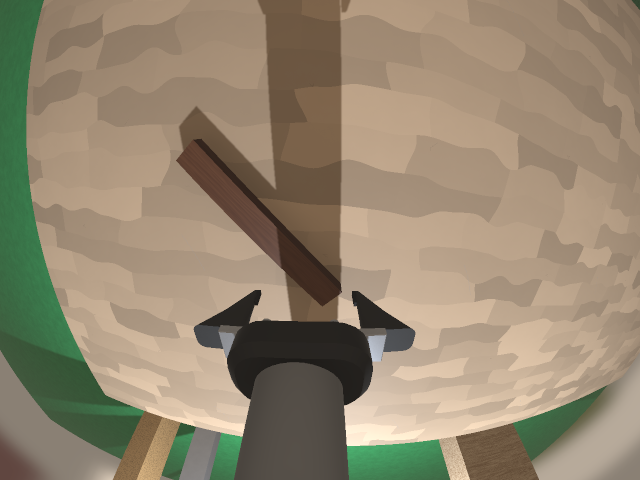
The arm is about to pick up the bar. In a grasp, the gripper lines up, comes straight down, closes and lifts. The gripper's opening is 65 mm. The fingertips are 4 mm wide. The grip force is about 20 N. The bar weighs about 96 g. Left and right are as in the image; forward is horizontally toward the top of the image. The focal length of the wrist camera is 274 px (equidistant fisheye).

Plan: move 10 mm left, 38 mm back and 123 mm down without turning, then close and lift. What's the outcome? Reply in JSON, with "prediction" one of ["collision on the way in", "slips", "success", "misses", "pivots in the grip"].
{"prediction": "pivots in the grip"}

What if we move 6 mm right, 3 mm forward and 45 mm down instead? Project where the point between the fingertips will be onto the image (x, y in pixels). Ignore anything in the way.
(315, 260)

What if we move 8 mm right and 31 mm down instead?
(317, 272)

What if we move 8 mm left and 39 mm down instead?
(298, 267)

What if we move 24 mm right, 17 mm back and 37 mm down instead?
(336, 285)
